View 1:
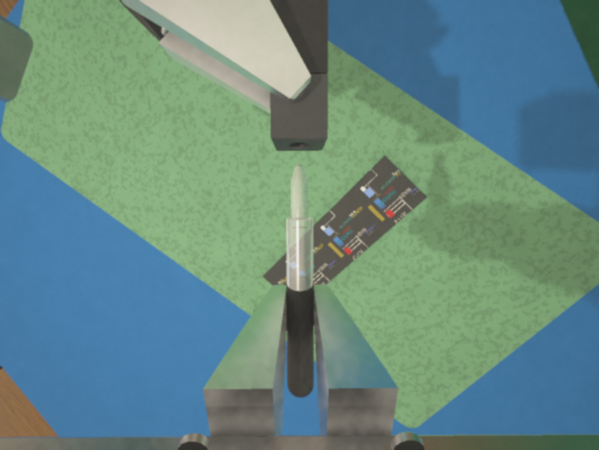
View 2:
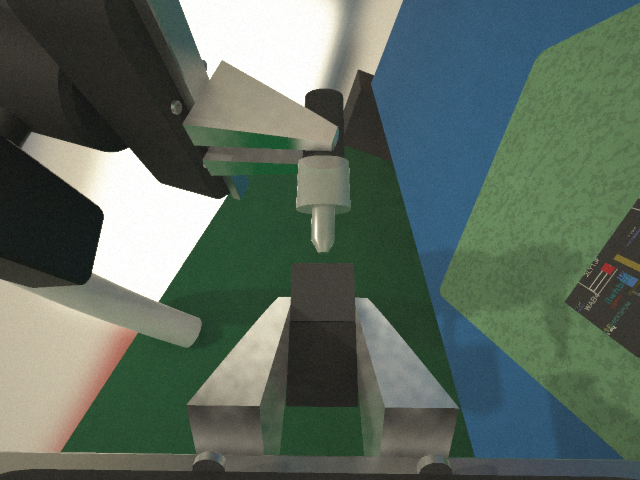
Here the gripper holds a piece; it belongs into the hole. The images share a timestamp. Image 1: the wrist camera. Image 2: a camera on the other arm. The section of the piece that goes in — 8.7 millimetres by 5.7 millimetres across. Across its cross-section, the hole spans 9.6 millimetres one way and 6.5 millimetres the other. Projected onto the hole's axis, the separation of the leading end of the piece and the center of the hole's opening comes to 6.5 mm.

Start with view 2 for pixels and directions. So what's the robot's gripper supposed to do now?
It's lined up and straight, so push it straight in.

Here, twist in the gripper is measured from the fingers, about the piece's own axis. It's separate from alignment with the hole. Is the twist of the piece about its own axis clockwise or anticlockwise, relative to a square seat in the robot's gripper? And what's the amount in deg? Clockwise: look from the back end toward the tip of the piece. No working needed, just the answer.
0°
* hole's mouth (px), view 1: (299, 145)
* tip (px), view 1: (299, 165)
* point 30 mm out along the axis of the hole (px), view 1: (299, 235)
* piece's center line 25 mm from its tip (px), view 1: (299, 239)
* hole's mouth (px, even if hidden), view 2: (322, 270)
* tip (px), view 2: (323, 253)
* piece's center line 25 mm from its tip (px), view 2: (323, 193)
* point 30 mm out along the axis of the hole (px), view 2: (323, 196)
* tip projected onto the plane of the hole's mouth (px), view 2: (322, 270)
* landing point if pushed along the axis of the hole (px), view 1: (299, 145)
